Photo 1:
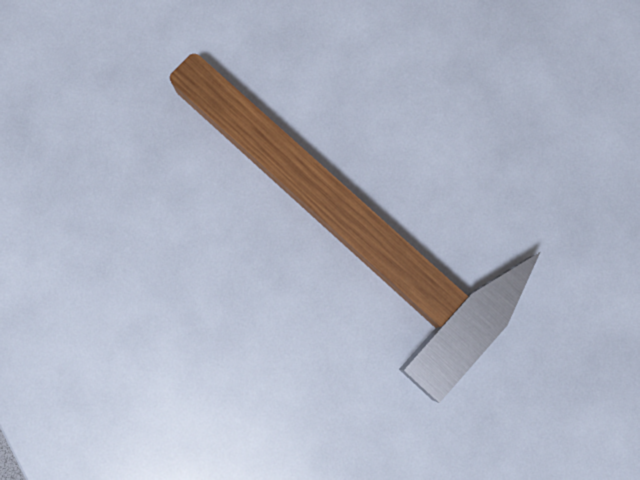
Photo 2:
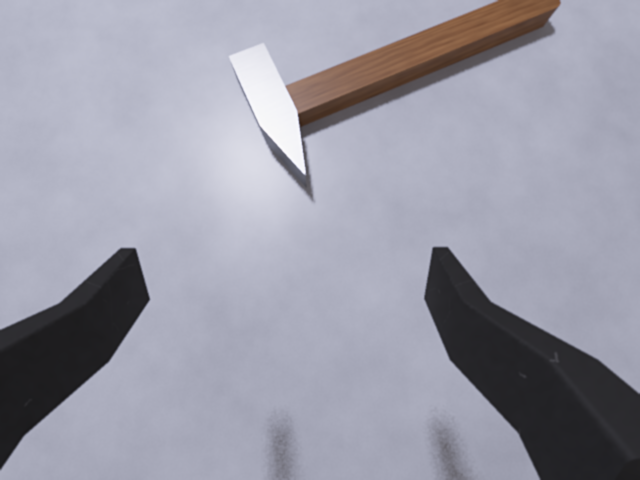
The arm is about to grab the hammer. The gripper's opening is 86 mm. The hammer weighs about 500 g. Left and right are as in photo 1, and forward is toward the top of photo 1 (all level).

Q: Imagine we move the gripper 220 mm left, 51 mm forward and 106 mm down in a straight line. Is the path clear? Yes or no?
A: Yes
